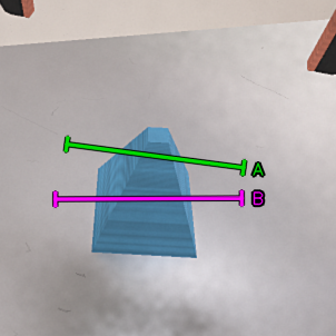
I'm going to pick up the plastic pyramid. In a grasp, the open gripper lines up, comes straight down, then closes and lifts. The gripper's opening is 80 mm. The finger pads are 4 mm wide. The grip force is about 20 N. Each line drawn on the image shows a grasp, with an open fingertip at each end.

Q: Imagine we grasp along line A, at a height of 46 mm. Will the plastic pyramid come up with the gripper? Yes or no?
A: Yes
